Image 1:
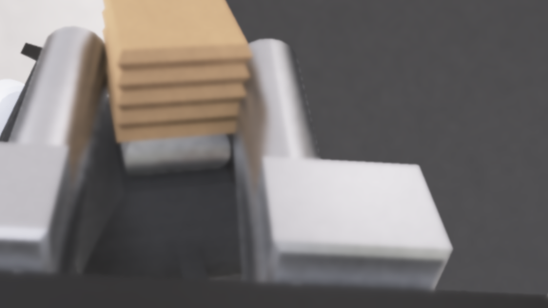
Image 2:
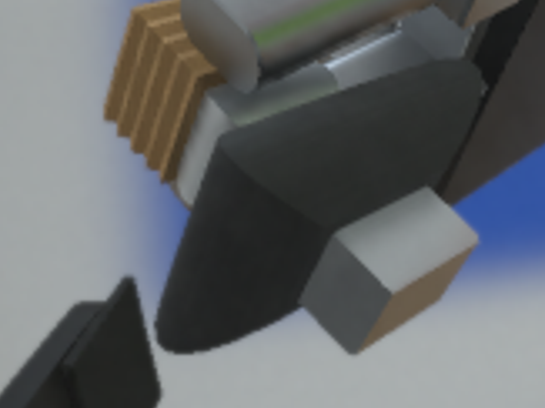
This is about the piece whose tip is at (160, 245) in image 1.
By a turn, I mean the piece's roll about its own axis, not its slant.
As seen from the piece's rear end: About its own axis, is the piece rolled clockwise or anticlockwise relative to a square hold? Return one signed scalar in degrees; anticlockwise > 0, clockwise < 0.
12.3
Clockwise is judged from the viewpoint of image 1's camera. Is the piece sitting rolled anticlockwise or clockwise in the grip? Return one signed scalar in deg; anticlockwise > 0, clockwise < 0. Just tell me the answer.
12.3
